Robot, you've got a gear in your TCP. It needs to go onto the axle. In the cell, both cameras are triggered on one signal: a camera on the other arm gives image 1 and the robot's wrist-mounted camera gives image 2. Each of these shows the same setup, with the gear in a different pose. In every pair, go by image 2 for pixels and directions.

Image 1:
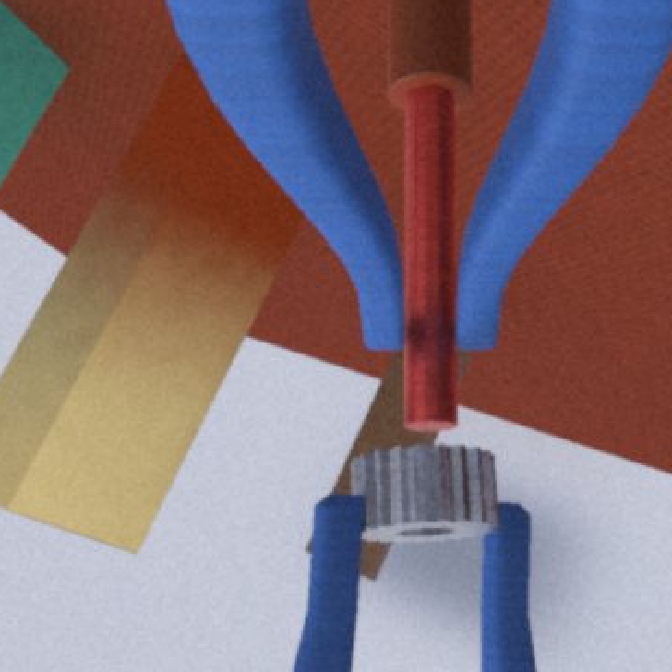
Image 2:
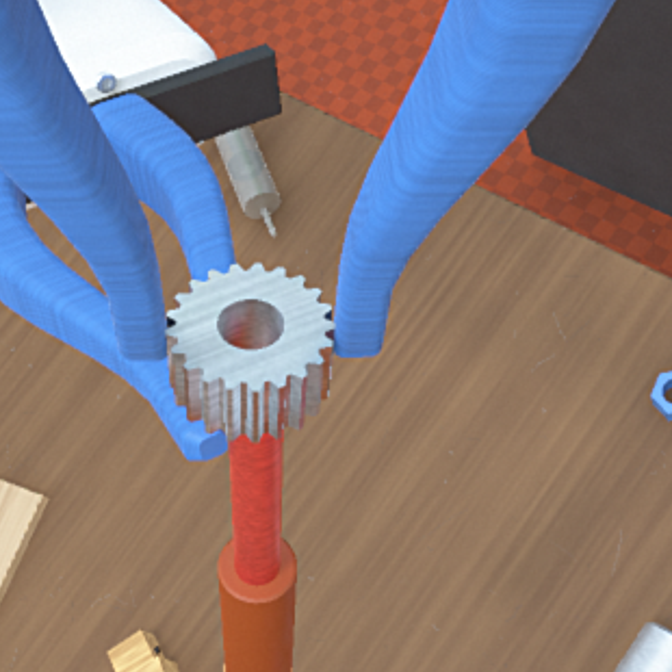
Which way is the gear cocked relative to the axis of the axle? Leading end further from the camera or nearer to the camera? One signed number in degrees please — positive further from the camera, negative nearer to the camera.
-4.0

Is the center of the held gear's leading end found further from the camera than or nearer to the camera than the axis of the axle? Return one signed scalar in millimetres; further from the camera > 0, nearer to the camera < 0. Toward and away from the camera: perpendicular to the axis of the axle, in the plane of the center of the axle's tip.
-2

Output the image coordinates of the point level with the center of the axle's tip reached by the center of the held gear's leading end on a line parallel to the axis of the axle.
(250, 397)

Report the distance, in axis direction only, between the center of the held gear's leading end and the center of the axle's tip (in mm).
6 mm

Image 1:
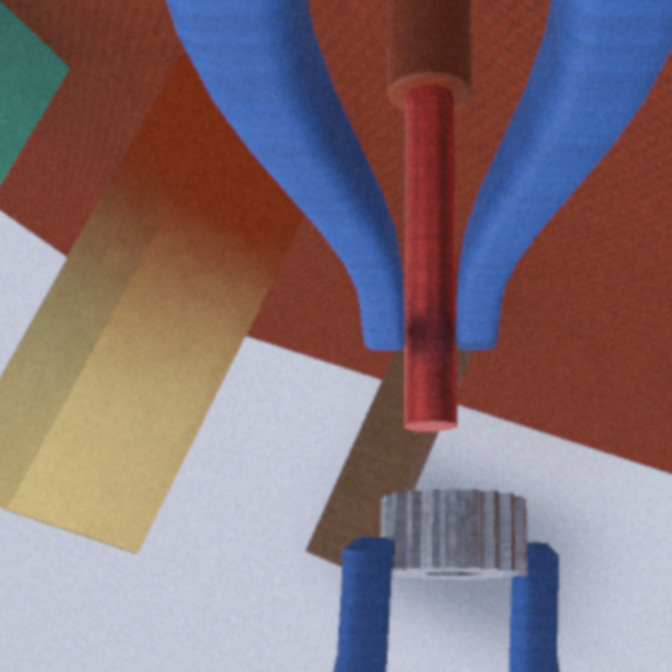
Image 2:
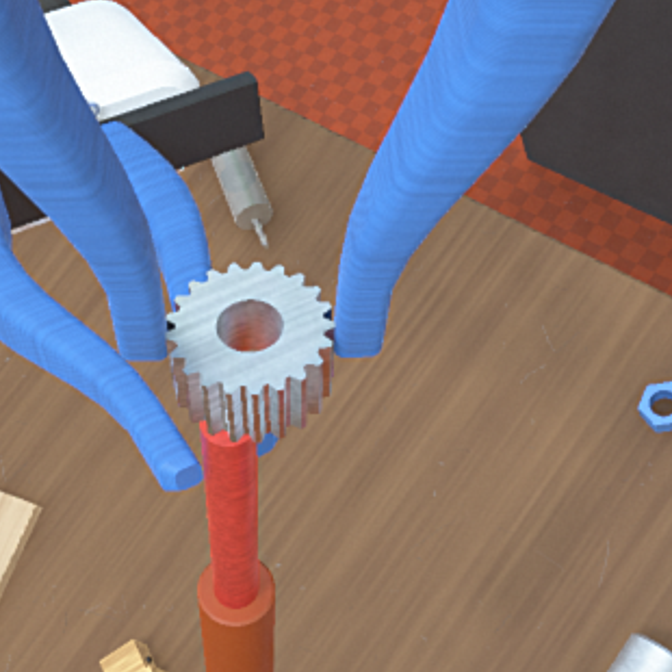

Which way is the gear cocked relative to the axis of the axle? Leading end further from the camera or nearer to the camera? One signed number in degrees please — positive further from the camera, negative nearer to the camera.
-1.5

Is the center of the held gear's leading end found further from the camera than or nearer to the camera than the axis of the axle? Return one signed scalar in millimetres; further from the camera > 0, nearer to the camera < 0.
0

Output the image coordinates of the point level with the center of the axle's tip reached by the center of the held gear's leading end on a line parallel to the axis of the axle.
(253, 419)

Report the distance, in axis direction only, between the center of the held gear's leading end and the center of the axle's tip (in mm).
12 mm

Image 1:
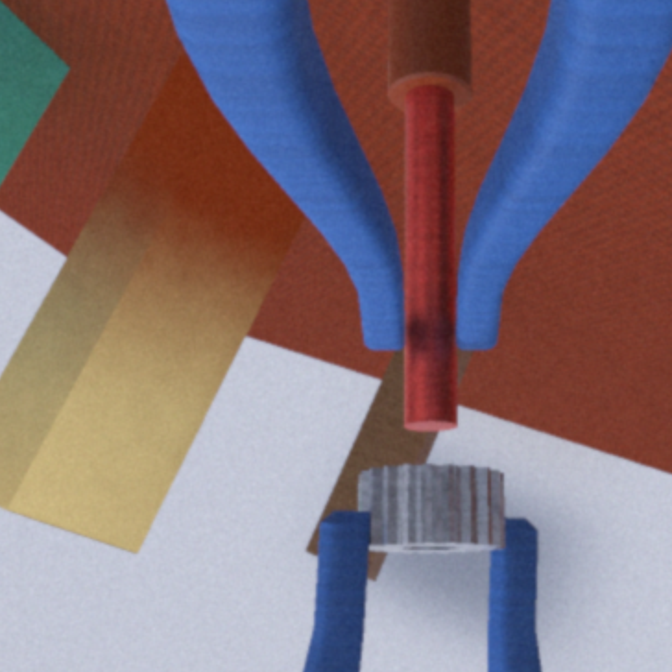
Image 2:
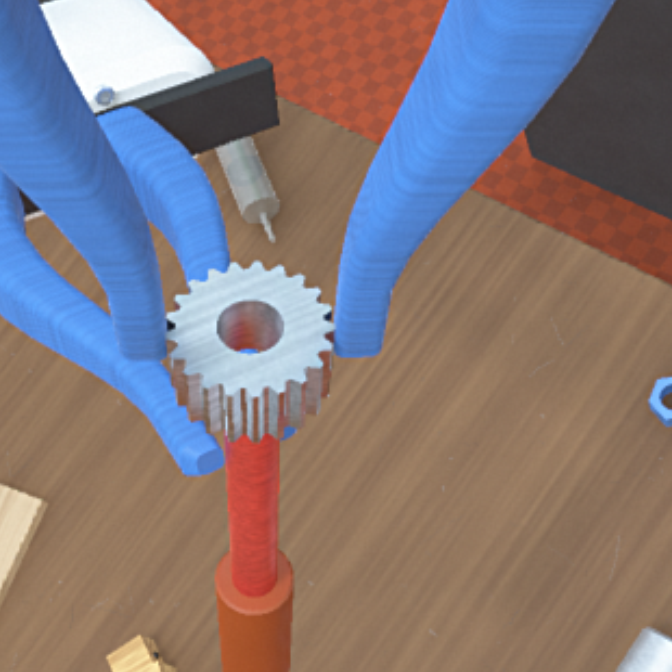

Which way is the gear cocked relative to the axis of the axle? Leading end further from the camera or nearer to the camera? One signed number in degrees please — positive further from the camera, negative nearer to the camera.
0.0

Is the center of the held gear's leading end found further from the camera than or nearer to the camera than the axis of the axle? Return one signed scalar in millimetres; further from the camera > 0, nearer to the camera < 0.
0

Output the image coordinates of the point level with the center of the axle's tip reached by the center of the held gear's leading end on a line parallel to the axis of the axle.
(251, 404)

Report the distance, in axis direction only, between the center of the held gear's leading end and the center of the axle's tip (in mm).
8 mm

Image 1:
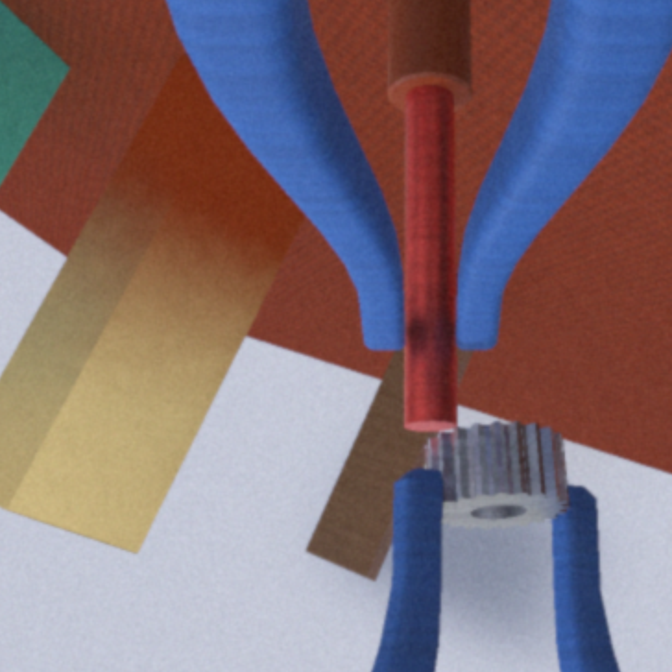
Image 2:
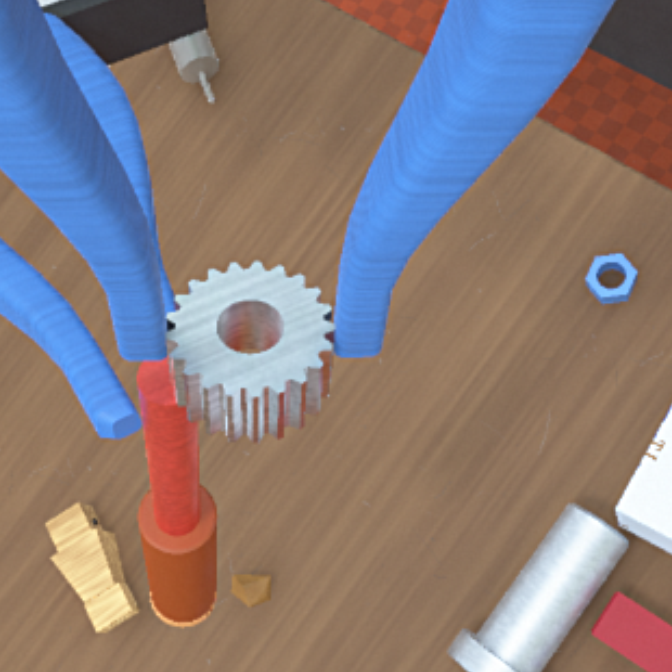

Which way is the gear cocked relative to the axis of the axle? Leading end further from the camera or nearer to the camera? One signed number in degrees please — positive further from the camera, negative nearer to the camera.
-8.7

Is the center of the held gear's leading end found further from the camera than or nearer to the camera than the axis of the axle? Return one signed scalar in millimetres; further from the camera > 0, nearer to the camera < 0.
-1

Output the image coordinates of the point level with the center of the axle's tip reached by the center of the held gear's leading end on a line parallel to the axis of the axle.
(250, 380)

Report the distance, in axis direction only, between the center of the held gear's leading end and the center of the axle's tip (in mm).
2 mm

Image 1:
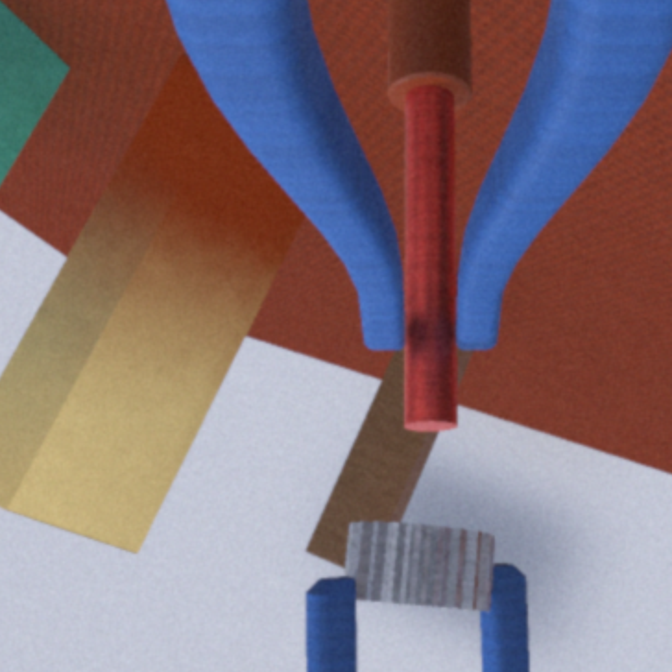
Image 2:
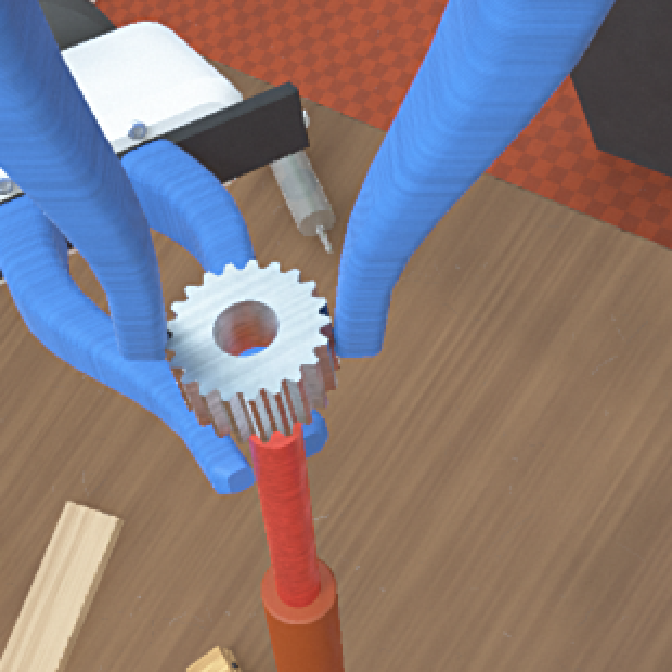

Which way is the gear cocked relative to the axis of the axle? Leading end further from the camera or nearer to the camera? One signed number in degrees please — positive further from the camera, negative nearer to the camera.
2.1

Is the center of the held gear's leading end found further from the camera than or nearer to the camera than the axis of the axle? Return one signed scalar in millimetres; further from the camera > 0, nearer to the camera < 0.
-2

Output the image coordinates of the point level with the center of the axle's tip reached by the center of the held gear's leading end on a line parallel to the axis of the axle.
(269, 433)

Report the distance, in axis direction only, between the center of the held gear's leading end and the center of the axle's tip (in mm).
17 mm

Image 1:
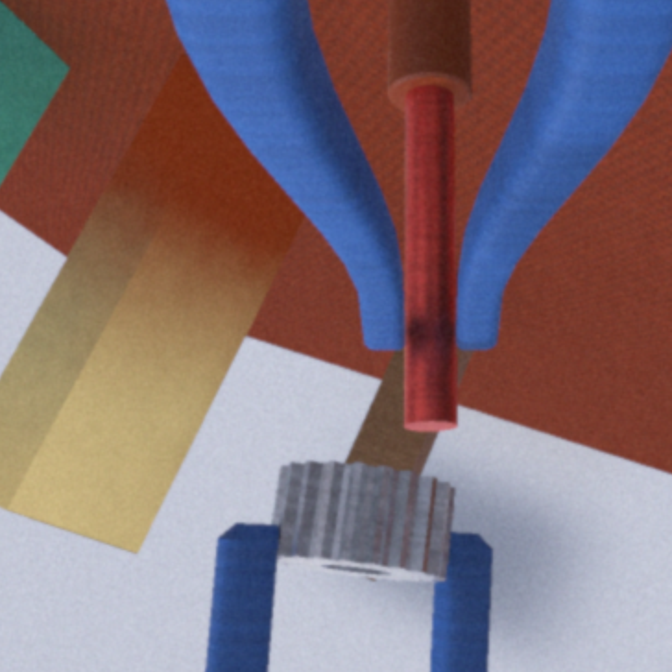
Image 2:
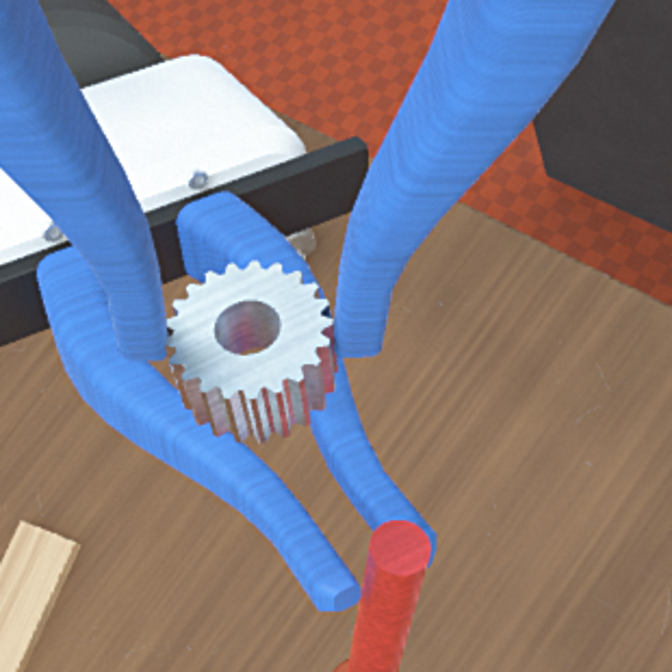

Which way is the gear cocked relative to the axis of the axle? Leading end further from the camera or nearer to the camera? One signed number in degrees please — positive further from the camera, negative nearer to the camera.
2.0

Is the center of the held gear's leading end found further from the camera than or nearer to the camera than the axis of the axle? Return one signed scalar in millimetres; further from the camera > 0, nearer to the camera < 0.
19

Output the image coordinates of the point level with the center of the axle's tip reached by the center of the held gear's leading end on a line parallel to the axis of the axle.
(257, 420)

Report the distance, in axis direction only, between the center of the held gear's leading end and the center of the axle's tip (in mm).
13 mm
